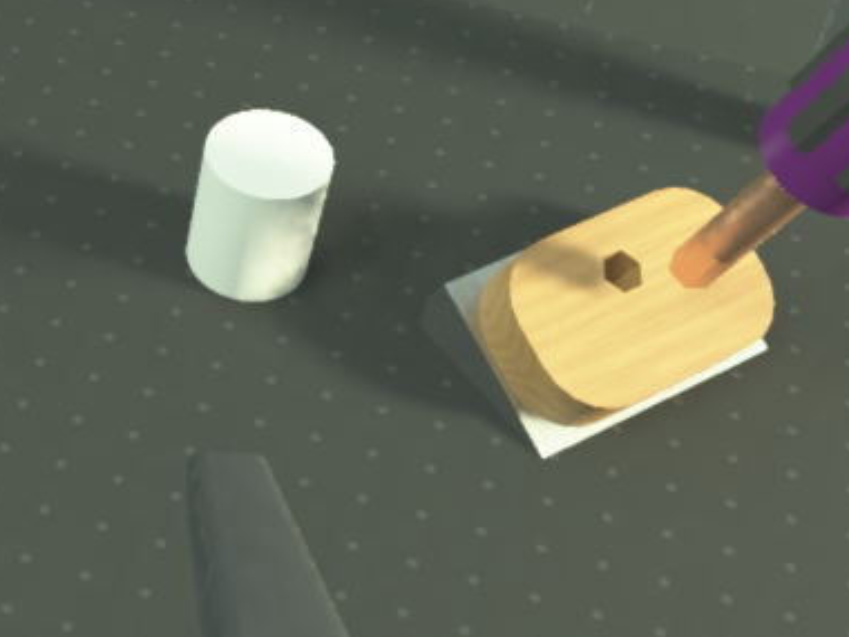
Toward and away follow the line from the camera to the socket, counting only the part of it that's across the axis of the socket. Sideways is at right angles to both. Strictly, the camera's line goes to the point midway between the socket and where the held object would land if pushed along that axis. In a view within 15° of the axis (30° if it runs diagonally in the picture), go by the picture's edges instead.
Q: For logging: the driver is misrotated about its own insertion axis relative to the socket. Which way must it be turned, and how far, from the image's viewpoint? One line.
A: counterclockwise 20 degrees
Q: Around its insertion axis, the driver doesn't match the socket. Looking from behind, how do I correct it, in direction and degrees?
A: Counter-clockwise by 20°
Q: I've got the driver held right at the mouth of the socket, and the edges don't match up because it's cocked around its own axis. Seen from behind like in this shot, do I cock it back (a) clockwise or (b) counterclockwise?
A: b
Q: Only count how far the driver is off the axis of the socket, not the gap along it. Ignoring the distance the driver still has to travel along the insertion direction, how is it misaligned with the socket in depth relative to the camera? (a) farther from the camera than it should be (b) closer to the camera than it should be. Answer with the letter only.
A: a
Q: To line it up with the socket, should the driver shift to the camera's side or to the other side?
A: the camera's side
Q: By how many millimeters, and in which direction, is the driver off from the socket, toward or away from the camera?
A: 3 mm away from the camera
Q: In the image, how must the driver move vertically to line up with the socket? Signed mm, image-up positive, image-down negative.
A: +6 mm
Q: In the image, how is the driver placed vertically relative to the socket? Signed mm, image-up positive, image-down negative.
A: -6 mm
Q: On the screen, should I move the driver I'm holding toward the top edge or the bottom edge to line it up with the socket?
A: top
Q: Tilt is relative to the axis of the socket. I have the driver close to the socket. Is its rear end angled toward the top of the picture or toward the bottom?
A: Top
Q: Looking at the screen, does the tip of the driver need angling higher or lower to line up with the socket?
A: Higher
